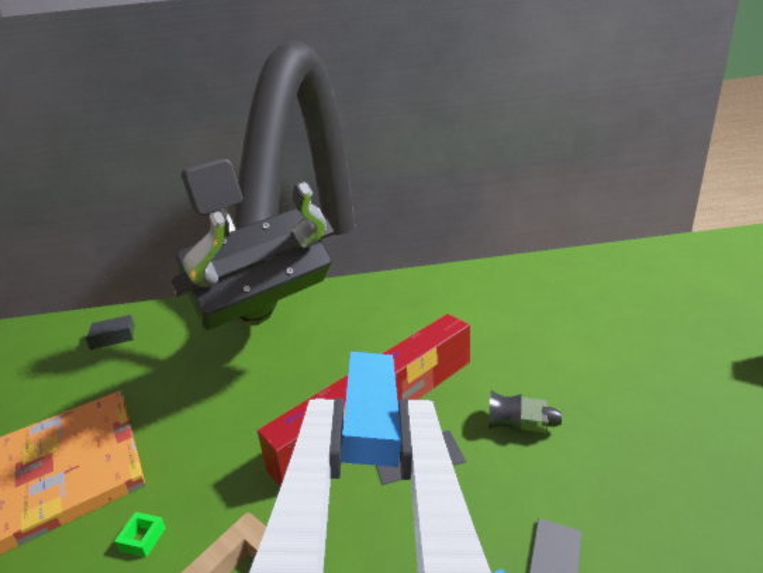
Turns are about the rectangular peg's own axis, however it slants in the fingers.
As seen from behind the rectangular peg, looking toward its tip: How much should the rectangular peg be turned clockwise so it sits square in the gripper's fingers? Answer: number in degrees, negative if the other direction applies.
-4.7
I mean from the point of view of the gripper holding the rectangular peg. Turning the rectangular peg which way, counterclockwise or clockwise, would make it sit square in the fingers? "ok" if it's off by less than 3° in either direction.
counterclockwise
